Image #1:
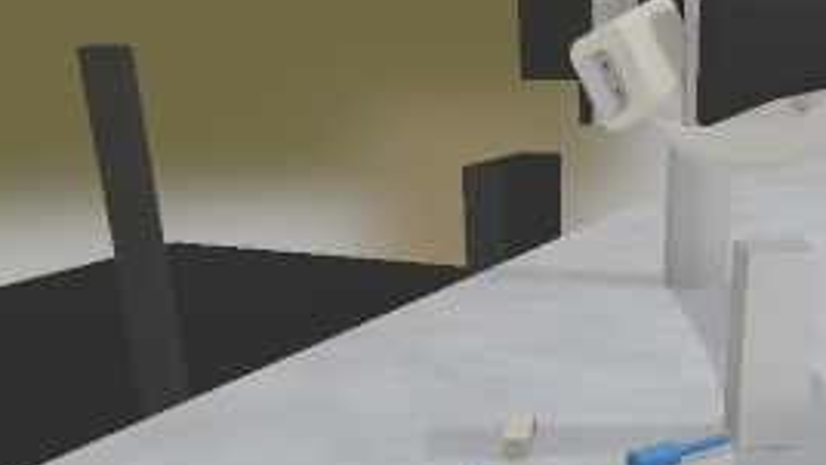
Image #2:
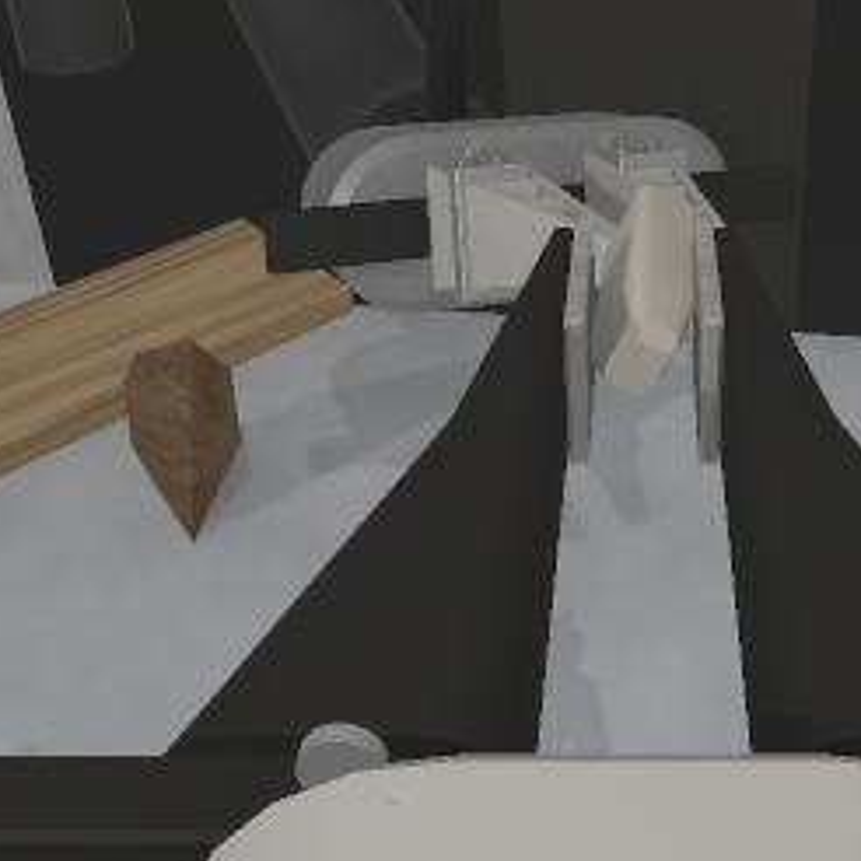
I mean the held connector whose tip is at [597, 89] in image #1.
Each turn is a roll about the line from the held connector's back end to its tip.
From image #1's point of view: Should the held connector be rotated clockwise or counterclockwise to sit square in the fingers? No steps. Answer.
clockwise
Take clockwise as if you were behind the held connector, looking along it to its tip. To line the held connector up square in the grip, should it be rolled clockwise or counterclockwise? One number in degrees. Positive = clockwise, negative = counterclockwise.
-26
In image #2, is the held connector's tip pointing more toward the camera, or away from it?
away
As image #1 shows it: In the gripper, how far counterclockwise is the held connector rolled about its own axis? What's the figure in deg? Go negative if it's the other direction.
26
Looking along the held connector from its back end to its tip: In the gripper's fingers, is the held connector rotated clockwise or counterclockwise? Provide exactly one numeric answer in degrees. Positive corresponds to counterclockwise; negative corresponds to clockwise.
-26
